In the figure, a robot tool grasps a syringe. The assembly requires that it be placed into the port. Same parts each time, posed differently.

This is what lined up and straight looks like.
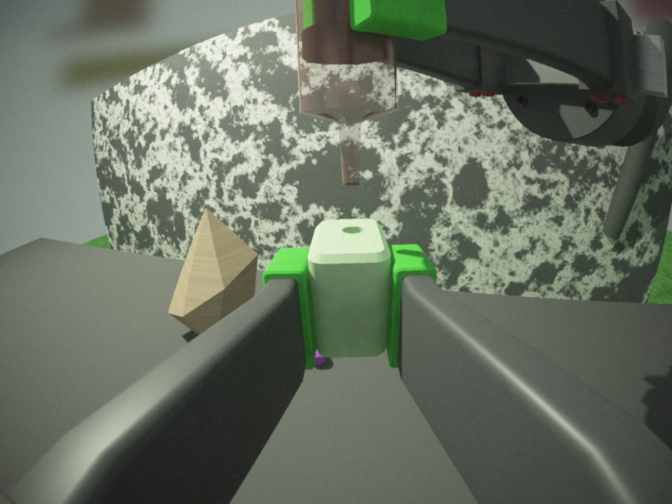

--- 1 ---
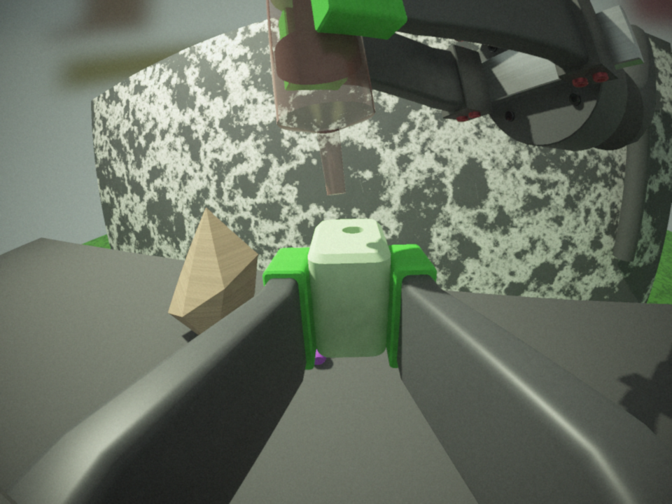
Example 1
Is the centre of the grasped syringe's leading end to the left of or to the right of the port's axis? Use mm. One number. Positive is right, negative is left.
-3.6
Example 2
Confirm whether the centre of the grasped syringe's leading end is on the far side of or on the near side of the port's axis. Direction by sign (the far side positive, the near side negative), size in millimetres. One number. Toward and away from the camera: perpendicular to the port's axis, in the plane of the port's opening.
-5.7
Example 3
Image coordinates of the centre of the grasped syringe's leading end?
(336, 194)
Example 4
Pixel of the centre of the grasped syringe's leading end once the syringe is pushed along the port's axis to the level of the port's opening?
(338, 238)
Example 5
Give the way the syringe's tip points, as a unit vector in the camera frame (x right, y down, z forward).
[0.13, 0.98, 0.15]

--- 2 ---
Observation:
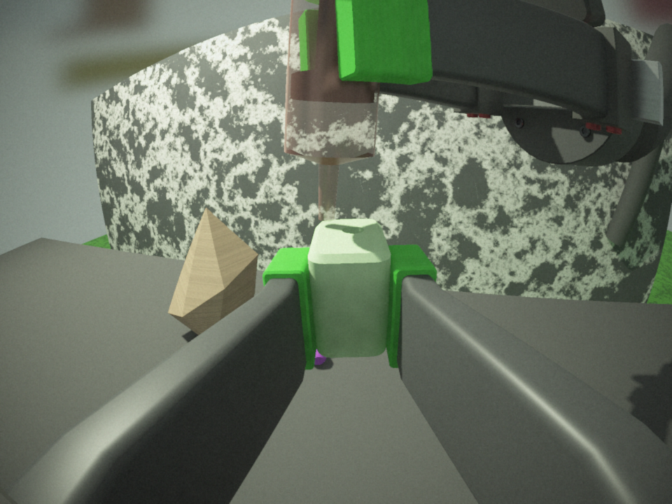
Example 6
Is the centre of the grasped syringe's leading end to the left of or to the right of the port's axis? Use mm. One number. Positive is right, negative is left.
-6.7
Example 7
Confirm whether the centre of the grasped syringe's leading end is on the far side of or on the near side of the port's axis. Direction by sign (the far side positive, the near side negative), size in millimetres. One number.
4.6
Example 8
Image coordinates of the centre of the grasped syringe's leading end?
(326, 219)
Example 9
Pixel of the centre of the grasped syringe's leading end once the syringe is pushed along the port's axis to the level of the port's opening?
(326, 225)
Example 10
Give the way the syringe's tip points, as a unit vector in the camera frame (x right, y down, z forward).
[-0.05, 0.91, 0.42]

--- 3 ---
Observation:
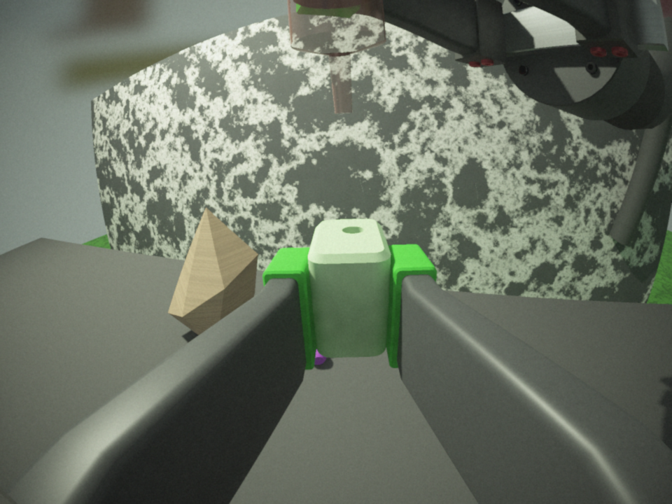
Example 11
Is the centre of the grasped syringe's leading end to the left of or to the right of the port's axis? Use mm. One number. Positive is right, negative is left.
-1.3
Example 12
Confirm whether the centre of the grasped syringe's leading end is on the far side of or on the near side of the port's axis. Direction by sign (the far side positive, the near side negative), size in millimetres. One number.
2.5
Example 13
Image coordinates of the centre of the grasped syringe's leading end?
(343, 113)
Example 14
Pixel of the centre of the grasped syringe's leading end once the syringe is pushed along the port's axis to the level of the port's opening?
(347, 226)
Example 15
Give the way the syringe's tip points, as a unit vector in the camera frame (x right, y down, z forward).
[0.07, 0.90, 0.43]

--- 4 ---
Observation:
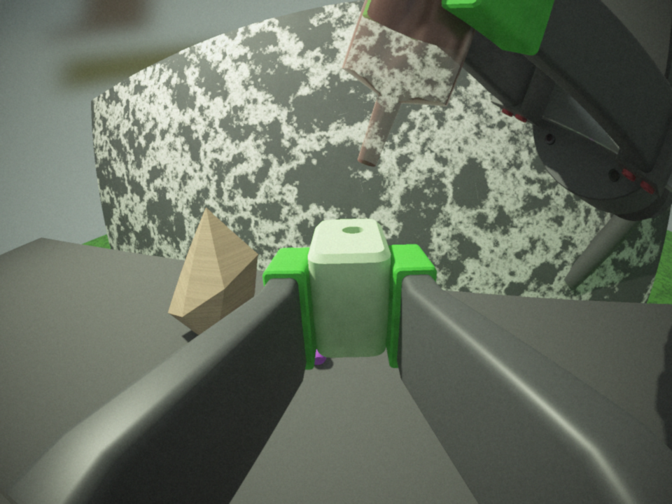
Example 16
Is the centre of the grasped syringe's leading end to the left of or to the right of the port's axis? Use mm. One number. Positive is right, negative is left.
3.5
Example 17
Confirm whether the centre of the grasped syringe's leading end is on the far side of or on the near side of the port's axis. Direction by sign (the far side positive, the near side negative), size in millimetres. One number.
-6.7
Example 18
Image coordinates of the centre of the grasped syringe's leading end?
(366, 163)
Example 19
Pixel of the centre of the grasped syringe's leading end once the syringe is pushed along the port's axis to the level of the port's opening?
(367, 239)
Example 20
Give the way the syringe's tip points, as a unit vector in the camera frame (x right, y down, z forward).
[-0.29, 0.81, 0.51]

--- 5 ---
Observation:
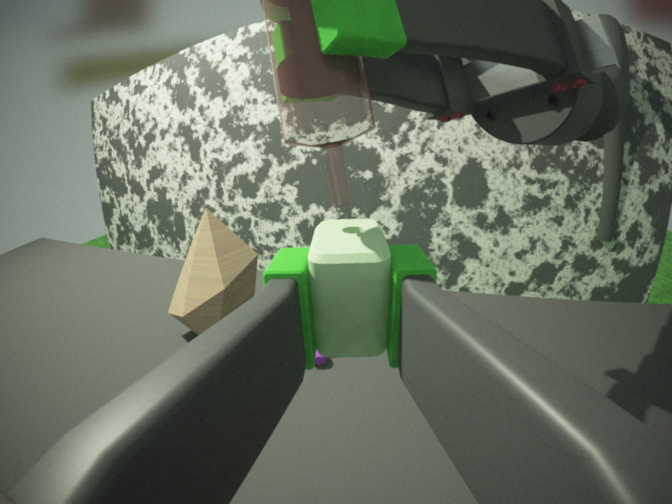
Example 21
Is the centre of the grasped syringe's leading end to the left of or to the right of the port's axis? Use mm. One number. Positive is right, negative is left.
-2.3
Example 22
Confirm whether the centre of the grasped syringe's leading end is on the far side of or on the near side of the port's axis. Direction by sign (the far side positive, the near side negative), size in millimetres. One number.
-1.0
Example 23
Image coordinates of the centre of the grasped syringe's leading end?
(342, 205)
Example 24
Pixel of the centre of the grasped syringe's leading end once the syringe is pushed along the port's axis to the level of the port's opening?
(343, 231)
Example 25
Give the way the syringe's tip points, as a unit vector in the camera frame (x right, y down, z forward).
[0.17, 0.97, 0.19]

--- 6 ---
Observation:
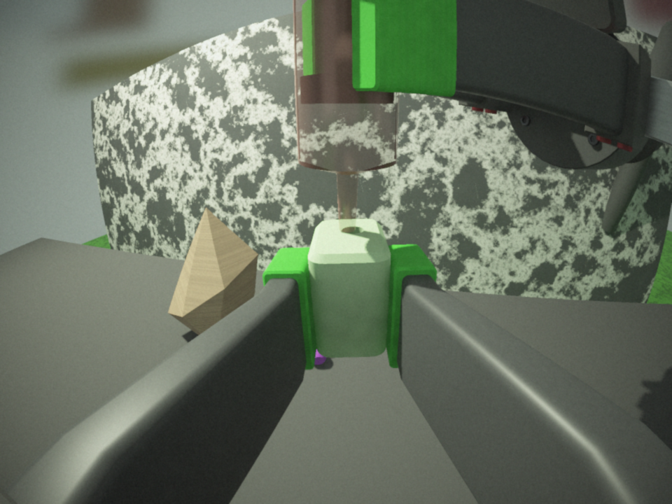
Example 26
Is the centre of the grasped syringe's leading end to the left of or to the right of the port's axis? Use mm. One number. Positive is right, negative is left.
-1.4
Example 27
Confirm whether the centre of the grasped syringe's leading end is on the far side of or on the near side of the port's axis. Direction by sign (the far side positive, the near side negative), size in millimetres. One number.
-0.4
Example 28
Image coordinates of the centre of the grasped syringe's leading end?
(347, 229)
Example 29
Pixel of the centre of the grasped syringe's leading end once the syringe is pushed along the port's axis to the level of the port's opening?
(347, 230)
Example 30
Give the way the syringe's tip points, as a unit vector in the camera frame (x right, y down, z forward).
[0.01, 0.87, 0.49]
